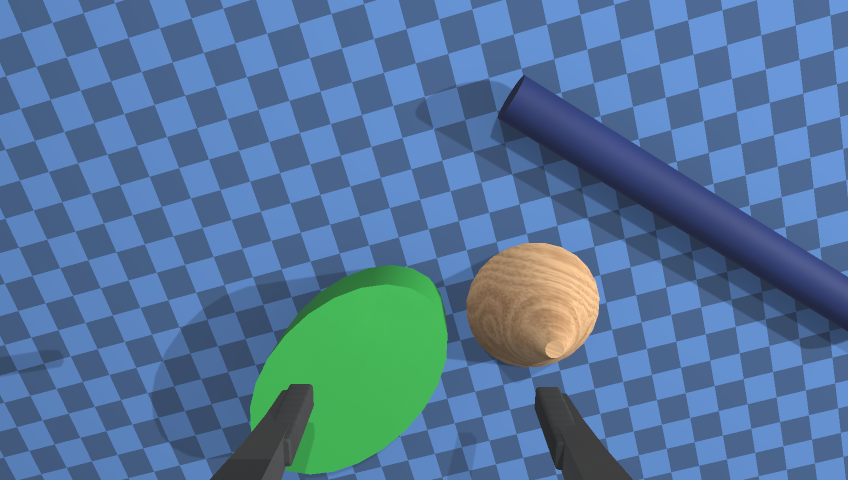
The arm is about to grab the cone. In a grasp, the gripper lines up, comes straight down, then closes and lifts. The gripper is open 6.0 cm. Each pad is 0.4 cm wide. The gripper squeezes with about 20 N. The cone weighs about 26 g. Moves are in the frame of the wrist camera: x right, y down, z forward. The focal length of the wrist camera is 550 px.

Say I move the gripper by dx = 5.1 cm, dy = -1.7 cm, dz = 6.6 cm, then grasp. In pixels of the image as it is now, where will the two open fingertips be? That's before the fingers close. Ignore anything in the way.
[477, 304] and [631, 306]

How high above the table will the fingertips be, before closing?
2.6 cm

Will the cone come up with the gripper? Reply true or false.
false

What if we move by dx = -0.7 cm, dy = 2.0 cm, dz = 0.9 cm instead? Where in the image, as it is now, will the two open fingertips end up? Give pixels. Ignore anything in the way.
[294, 455] and [503, 458]

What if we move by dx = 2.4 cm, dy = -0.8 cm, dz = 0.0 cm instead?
[401, 366] and [622, 368]

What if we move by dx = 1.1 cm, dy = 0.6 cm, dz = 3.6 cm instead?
[369, 382] and [546, 384]
